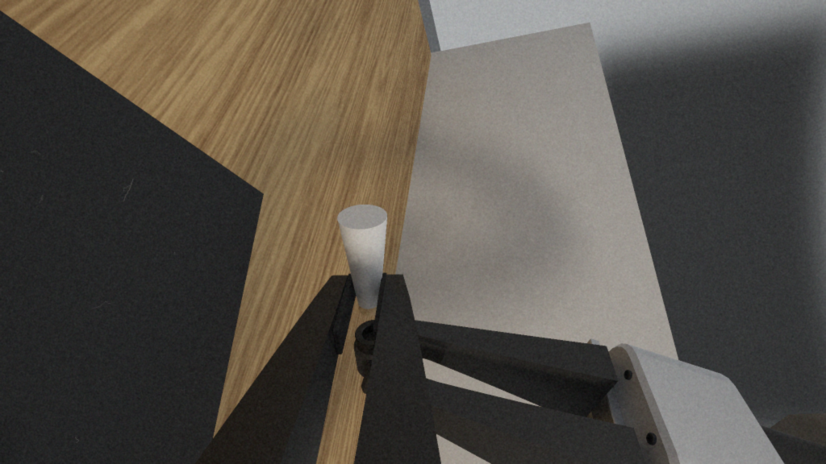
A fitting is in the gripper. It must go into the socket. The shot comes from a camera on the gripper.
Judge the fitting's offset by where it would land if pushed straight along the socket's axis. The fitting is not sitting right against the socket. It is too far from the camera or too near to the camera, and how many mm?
Too near to the camera, by 2.2 mm.
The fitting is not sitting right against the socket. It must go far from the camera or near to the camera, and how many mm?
Far from the camera, by 2.2 mm.
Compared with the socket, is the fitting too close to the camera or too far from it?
Too close
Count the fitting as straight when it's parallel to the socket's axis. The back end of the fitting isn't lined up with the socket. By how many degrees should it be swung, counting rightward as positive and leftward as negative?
-2.2°
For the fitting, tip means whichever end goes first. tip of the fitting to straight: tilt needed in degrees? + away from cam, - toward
-2.3°
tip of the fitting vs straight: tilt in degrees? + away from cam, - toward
+2.3°
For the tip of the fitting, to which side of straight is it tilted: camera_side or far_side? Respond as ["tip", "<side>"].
["tip", "far_side"]
